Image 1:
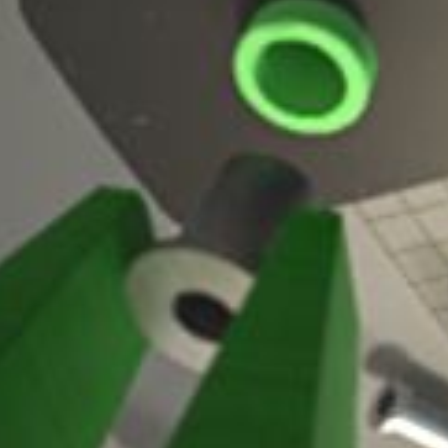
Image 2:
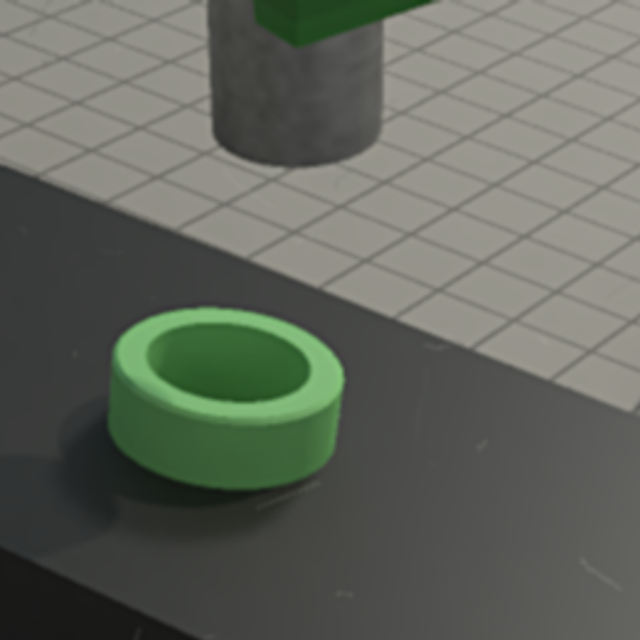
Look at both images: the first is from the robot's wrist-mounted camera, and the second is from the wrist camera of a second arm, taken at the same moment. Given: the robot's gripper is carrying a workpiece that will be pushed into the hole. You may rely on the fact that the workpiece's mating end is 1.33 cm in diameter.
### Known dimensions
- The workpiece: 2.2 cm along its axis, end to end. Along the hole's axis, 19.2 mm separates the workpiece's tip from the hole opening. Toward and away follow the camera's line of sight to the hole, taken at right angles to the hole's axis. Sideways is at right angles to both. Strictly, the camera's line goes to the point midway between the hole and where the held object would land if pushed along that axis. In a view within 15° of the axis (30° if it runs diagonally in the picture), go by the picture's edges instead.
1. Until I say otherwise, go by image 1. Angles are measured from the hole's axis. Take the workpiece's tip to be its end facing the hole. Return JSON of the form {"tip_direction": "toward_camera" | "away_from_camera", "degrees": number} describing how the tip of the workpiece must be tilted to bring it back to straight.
{"tip_direction": "toward_camera", "degrees": 7.8}
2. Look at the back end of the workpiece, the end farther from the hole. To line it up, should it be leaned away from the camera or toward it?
Away
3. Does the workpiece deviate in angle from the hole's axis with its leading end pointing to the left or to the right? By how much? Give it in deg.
Right, 3.4°
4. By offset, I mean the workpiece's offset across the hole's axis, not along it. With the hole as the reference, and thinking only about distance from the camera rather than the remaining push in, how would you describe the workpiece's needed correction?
Closer to the camera
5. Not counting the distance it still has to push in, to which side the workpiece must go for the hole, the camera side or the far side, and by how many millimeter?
To the camera side, 4 mm.
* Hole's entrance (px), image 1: [299, 79]
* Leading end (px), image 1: [266, 198]
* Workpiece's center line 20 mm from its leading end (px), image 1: [212, 304]
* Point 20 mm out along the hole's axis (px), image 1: [257, 176]
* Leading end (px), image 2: [297, 126]
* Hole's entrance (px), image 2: [228, 361]
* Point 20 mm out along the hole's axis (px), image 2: [253, 124]
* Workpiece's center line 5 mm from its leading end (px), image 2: [296, 64]
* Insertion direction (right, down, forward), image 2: [-0.11, 0.75, 0.66]
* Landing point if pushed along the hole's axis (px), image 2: [270, 351]
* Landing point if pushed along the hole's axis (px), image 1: [304, 104]
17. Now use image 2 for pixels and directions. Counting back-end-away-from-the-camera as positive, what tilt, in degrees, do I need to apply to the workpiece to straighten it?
4.8 degrees
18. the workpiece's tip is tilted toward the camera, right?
no
